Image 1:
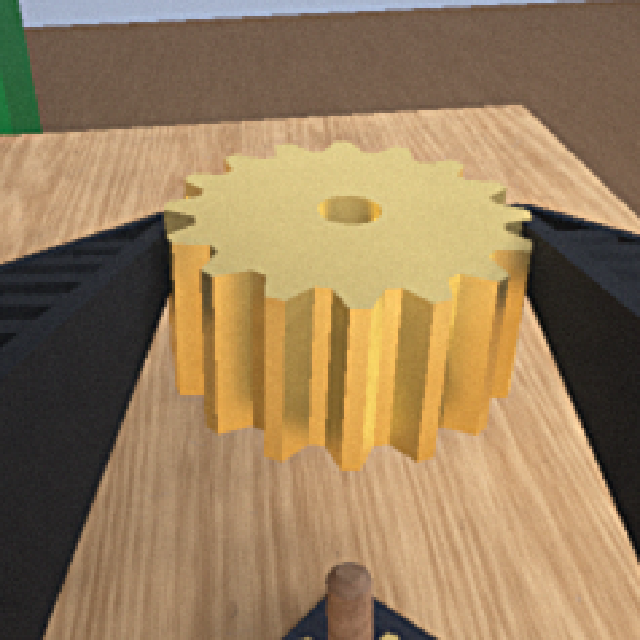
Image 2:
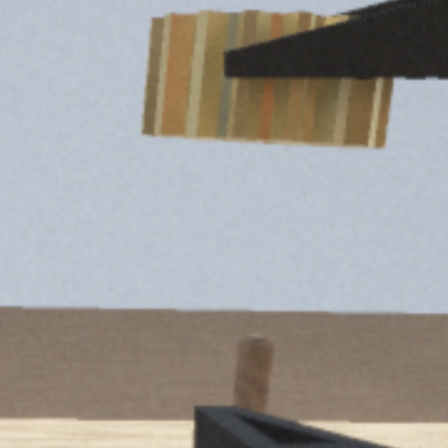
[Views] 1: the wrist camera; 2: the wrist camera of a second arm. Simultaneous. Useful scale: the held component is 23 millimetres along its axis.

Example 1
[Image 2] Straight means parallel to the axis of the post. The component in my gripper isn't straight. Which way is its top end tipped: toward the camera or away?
Away from the camera.

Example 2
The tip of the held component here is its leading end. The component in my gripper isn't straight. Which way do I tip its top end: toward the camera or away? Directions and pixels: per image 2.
Toward the camera.

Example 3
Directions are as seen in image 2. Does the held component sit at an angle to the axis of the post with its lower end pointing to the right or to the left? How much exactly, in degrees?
left, 1°
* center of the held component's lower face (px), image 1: [342, 350]
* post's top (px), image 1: [348, 572]
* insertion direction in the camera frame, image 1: [0.02, 0.90, 0.43]
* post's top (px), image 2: [257, 335]
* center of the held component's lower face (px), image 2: [259, 141]
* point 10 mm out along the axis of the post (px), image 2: [261, 288]
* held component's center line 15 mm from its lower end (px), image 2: [268, 64]
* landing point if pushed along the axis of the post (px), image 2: [240, 335]
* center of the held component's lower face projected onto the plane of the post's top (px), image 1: [347, 556]

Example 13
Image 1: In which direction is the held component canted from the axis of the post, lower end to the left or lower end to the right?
left

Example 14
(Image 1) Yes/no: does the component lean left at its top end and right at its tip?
no
